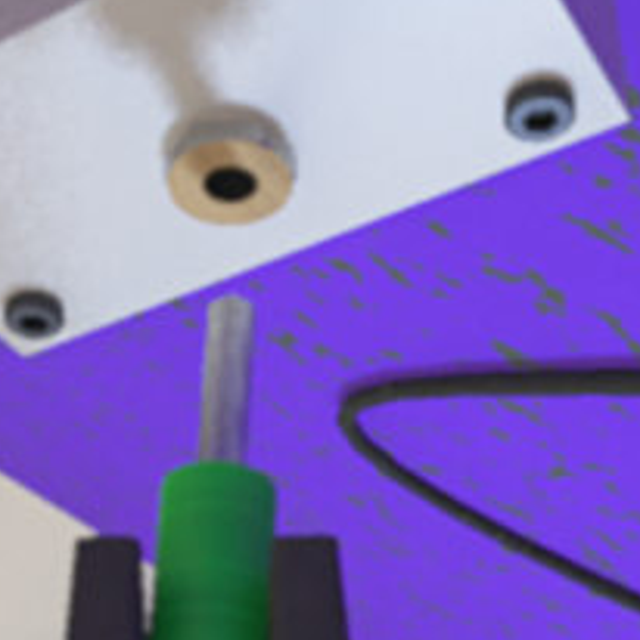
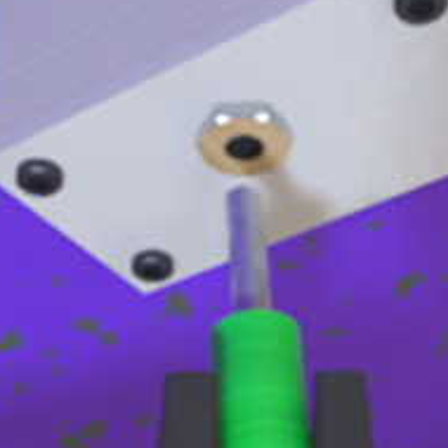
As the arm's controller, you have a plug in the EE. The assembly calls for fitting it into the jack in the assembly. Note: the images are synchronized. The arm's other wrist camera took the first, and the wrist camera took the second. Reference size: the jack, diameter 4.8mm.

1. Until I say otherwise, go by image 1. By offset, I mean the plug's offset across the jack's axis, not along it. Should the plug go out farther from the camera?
No
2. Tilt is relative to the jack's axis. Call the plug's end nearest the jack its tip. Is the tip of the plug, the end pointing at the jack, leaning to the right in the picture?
Yes
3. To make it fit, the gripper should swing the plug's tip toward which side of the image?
Left
